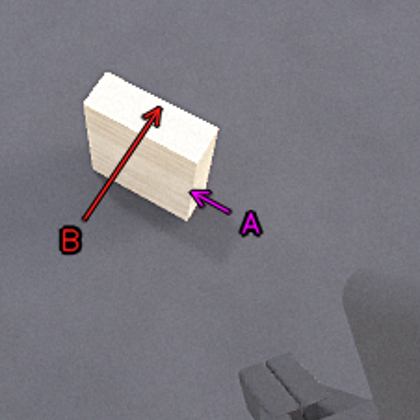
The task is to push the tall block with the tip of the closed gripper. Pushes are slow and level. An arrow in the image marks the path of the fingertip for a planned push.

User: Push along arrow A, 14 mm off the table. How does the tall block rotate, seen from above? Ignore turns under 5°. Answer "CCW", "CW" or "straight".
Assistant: straight
